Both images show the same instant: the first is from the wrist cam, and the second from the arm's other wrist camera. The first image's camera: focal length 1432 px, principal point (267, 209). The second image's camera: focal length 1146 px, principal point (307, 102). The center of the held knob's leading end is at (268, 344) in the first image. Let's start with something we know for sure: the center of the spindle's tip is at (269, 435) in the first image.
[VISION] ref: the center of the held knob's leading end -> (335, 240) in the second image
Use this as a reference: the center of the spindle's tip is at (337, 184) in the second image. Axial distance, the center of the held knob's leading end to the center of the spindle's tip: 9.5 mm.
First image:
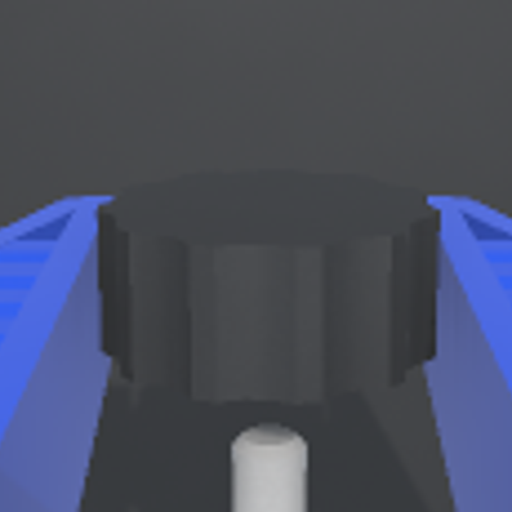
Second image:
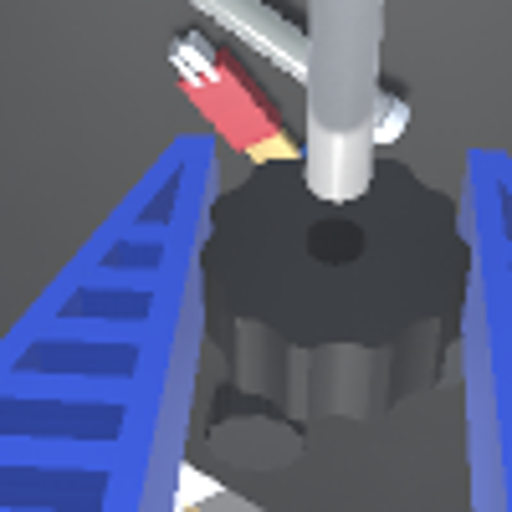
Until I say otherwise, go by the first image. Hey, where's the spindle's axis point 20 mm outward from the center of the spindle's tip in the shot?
(269, 240)

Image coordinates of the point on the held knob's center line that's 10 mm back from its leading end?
(268, 245)

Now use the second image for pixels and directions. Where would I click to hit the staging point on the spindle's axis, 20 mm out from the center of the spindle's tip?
(332, 296)

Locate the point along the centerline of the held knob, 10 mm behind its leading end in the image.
(333, 294)

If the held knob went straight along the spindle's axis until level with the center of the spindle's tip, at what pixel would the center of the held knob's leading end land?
(338, 184)

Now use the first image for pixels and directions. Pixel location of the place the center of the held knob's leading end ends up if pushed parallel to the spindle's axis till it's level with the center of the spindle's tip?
(268, 435)

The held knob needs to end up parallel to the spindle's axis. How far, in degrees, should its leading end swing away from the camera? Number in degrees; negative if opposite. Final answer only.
0
